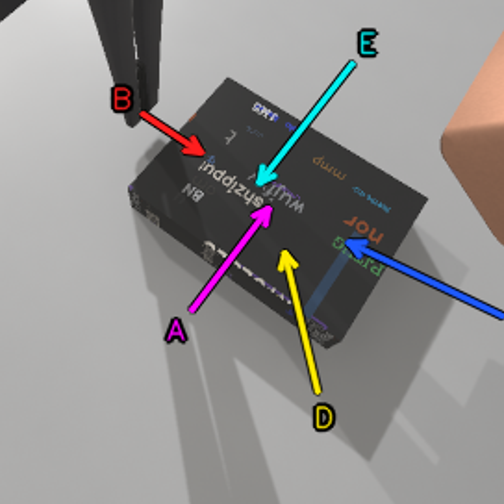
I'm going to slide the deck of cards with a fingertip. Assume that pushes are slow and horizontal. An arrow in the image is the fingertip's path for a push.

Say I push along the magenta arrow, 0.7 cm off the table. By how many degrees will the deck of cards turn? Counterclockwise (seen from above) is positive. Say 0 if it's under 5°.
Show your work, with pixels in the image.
The push goes from (192, 309) to (268, 208).
In the image, it goes mostly up.
The center of mass is at (273, 202).
The push's line passes through the center of mass.
Pushing up, through the center of mass, slides it with almost no turn.
Answer: 0
